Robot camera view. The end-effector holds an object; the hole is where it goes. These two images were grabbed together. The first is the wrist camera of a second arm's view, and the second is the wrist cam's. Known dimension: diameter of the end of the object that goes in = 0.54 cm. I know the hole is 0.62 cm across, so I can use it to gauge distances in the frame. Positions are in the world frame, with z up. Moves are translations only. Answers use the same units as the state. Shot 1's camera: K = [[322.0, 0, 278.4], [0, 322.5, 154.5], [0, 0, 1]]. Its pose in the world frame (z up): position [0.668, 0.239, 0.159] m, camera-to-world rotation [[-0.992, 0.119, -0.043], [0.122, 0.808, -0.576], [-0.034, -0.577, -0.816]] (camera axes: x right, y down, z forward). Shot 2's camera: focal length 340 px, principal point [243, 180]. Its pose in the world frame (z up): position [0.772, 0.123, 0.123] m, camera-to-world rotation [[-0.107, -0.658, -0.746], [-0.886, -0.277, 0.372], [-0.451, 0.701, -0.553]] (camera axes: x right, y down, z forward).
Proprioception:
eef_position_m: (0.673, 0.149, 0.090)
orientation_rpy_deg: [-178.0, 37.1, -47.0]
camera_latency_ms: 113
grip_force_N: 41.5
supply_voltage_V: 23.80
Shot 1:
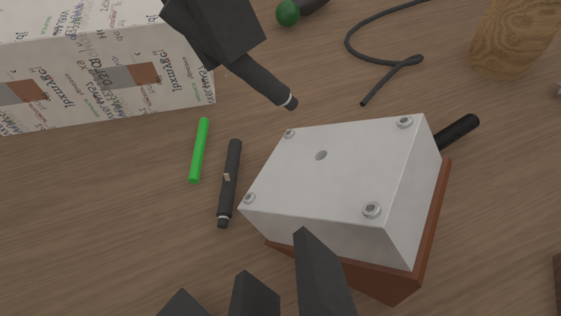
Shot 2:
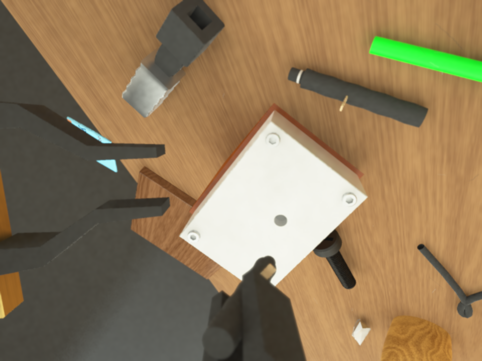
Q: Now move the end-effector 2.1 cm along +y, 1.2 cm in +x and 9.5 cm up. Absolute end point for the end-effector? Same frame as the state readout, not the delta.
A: (0.685, 0.170, 0.185)
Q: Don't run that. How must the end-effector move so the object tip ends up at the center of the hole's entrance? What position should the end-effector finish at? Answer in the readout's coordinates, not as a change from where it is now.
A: (0.662, 0.156, 0.064)
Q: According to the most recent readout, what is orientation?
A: [-178.0, 37.1, -47.0]
